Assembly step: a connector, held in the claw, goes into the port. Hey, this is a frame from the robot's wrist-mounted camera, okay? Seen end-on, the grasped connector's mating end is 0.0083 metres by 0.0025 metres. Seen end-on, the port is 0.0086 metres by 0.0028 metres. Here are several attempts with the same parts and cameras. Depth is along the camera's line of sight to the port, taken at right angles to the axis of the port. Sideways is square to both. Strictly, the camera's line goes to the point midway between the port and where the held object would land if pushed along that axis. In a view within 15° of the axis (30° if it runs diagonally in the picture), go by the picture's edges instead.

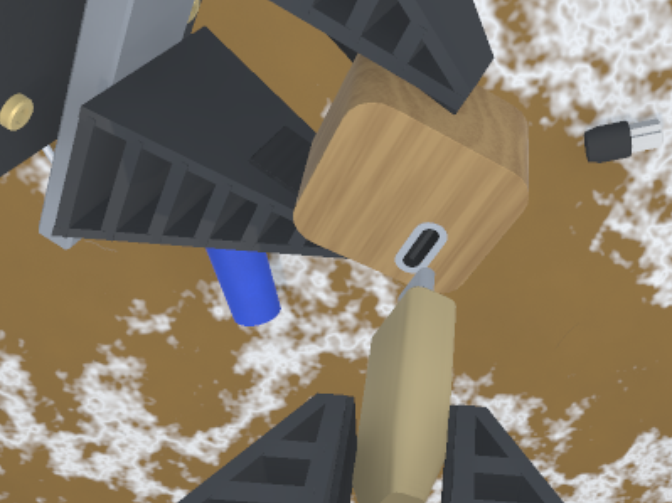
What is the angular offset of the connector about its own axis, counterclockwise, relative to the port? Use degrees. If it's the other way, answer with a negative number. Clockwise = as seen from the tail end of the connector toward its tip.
0

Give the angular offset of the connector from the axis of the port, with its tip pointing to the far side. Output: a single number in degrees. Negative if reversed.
0

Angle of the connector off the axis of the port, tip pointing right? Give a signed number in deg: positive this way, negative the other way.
0

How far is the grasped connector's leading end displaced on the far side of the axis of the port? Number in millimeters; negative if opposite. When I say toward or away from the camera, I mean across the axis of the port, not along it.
0.0

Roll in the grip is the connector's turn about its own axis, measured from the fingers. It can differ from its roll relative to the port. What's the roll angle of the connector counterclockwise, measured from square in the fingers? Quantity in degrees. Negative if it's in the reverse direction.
-26
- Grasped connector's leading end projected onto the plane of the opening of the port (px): (420, 248)
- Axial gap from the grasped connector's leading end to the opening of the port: 7.7 mm

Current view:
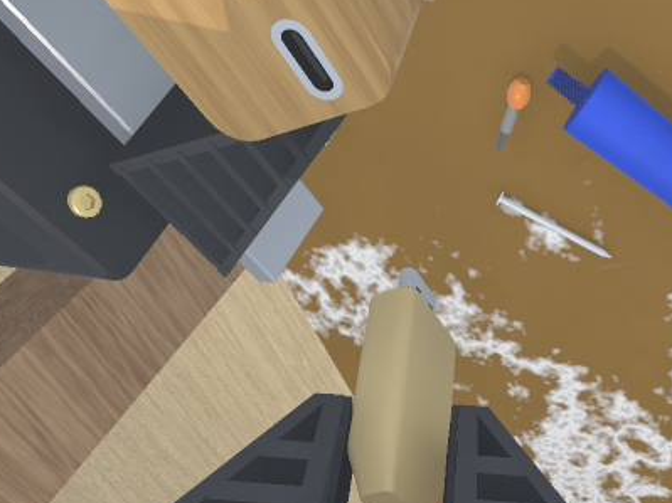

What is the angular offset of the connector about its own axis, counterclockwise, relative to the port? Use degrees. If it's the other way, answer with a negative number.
0

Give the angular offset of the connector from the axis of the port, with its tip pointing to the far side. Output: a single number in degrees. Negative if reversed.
9

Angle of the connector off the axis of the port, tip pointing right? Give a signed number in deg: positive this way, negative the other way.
-5

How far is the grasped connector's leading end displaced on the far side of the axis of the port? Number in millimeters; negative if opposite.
23.6

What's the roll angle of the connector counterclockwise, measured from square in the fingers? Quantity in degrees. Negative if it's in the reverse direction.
30
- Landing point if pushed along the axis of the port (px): (428, 250)
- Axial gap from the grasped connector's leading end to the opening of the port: 6.9 mm

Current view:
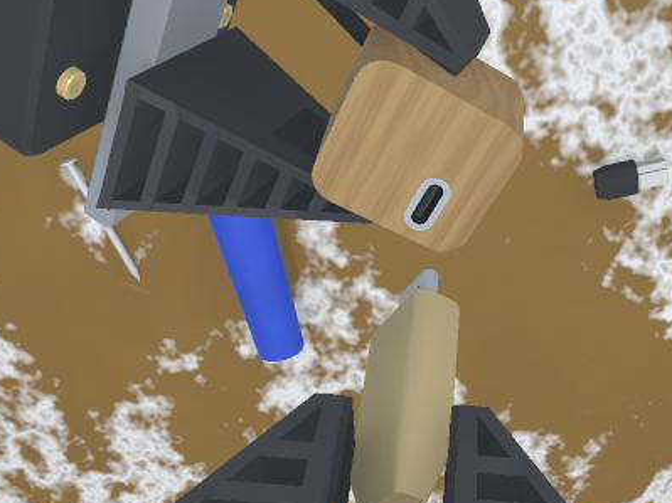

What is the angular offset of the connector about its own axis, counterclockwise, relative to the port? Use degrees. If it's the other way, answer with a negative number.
-6

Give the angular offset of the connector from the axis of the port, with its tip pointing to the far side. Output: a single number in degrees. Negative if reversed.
-5

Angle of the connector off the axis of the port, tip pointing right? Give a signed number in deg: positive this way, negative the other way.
-1

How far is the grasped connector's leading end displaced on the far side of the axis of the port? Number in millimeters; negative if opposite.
-1.5

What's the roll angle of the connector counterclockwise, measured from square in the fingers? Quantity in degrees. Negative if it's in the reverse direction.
-30
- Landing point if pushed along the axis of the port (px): (431, 197)
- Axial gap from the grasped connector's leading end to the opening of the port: 22.5 mm

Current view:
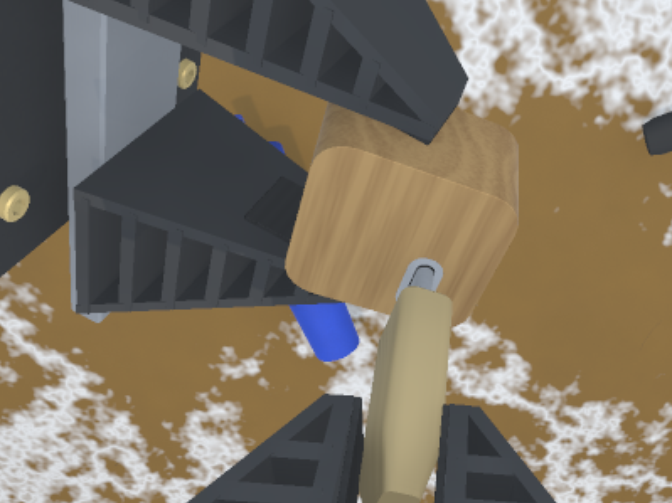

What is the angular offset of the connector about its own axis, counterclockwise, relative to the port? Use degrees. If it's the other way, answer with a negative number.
0

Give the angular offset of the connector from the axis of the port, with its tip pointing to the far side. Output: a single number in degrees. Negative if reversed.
0

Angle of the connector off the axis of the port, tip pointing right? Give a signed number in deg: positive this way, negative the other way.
0

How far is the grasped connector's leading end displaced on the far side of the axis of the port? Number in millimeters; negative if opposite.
0.0

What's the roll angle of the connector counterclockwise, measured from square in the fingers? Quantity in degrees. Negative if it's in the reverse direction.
-16
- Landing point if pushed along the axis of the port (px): (418, 285)
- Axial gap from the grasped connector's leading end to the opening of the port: 0.2 mm

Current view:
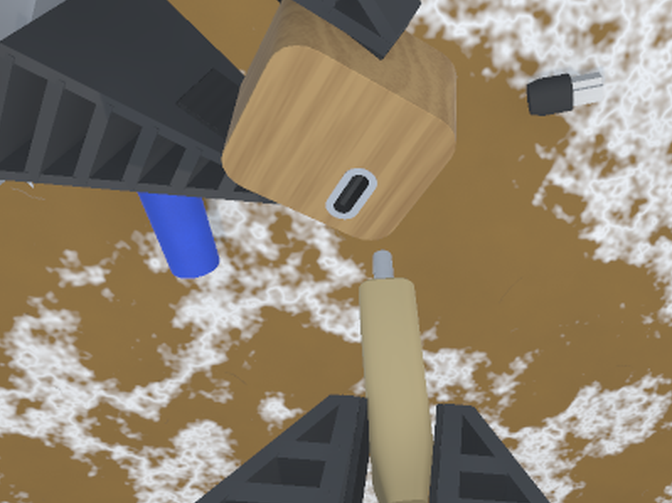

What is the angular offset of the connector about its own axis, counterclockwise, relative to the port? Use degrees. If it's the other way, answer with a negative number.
29

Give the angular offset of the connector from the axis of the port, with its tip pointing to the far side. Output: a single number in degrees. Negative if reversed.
-3

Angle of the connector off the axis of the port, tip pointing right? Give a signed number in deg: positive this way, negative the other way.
-8

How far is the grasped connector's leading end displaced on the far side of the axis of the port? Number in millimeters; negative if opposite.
-1.7

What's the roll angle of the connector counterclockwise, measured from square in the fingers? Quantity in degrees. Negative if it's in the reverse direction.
-1
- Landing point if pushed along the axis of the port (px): (388, 191)
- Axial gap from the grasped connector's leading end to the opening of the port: 16.0 mm

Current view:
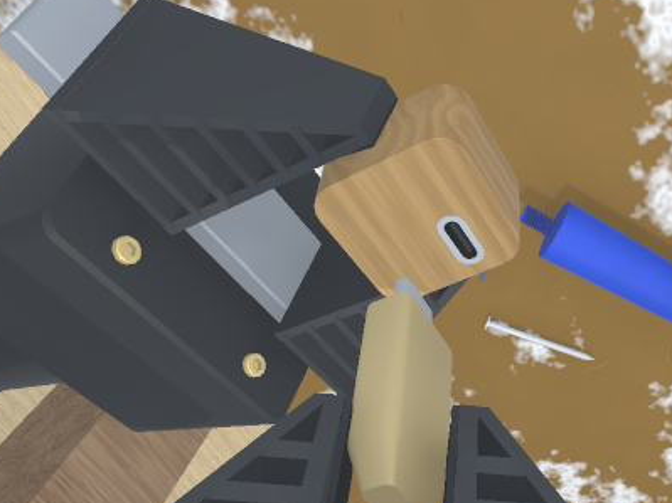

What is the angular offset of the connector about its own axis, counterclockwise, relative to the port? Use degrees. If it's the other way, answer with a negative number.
-3

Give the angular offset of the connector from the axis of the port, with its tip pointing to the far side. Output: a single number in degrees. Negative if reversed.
3

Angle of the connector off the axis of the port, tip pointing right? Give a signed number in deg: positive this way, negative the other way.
-1

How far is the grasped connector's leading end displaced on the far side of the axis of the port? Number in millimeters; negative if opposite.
-4.9

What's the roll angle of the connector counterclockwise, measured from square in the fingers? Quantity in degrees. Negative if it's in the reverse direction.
31
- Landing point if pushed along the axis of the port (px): (423, 213)
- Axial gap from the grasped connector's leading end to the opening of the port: 20.2 mm

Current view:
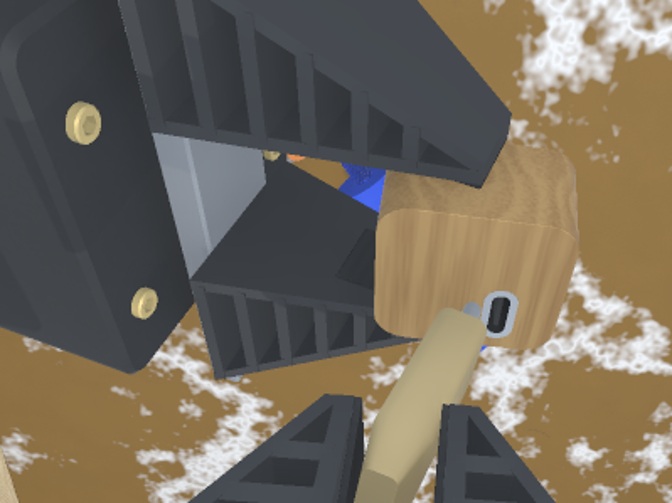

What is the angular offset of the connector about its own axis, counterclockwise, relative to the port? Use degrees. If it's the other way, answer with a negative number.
-6

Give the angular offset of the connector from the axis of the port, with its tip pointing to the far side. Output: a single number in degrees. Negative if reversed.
15

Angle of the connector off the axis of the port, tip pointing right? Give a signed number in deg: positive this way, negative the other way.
14

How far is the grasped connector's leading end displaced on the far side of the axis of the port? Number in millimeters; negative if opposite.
-0.9

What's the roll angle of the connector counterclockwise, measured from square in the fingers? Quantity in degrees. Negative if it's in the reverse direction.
-10
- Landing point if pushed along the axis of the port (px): (469, 309)
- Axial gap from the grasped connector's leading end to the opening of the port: 2.7 mm

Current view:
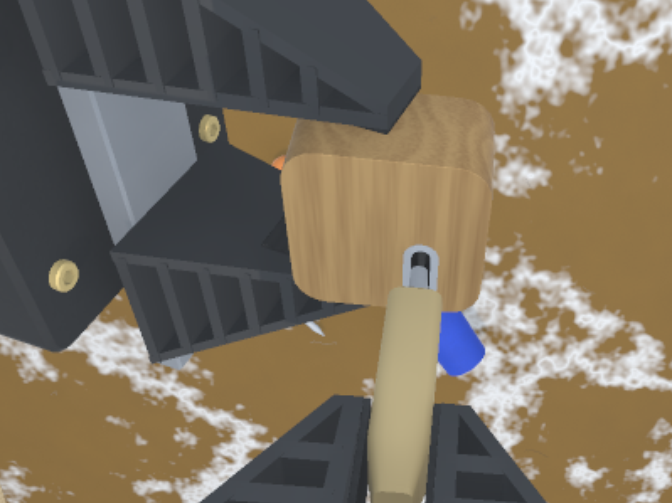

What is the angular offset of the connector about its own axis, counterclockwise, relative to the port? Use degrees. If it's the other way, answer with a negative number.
0

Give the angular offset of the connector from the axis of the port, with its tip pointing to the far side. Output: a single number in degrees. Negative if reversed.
0

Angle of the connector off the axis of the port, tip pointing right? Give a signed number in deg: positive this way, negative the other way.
0

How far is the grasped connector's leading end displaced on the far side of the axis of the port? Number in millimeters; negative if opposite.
0.0

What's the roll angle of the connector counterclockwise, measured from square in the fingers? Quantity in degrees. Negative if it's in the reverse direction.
0
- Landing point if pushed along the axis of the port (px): (420, 273)
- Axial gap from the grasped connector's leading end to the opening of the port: 2.7 mm
